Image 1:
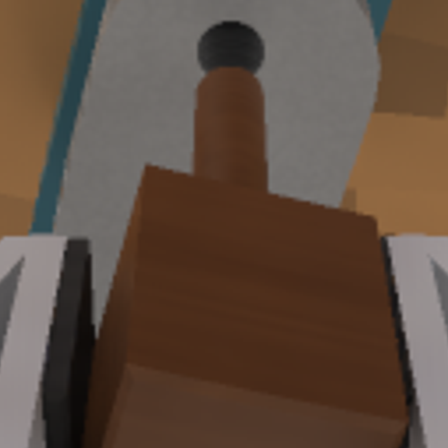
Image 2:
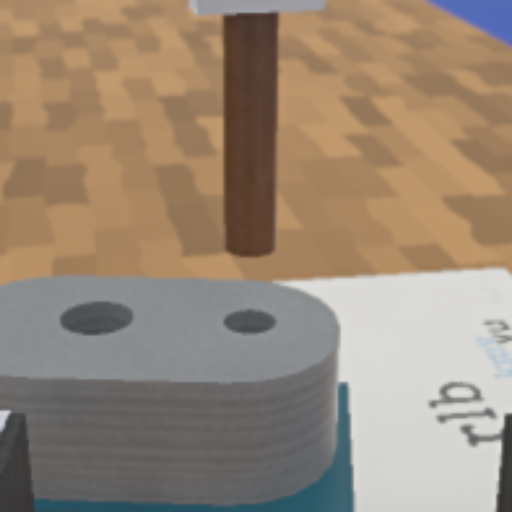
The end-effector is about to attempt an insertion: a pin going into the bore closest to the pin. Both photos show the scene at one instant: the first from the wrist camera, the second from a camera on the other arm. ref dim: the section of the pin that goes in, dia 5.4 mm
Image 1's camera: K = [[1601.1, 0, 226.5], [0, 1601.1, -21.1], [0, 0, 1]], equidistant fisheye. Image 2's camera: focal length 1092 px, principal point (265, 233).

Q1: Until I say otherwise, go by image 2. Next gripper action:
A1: It's lined up and straight, so slide it straight in.
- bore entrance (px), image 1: (230, 52)
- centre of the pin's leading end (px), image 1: (229, 97)
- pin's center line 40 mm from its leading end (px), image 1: (231, 402)
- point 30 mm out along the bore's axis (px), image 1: (231, 237)
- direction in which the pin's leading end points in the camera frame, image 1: [0.00, -0.37, 0.93]
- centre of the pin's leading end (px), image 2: (250, 247)
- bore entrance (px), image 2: (249, 321)
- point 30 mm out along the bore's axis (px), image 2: (249, 45)
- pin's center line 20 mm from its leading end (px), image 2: (250, 58)
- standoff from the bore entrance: 8.7 mm
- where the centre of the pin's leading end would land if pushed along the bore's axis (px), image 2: (250, 321)
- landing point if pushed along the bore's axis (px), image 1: (229, 51)
